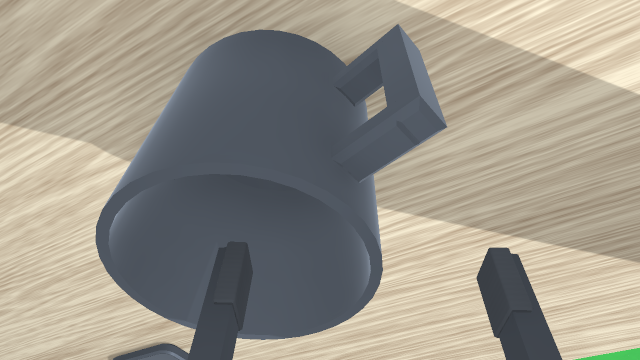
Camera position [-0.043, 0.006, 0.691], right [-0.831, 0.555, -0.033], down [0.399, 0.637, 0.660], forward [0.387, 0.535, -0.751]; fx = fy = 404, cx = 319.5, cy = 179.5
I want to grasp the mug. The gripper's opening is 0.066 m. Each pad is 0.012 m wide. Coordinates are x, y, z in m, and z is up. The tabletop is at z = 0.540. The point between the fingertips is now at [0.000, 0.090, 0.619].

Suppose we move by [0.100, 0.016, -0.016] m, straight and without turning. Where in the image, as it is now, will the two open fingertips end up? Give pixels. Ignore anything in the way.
[105, 323] and [255, 327]

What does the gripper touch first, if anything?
The mug

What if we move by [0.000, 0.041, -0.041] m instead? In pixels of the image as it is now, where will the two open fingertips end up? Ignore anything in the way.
[329, 231] and [489, 235]
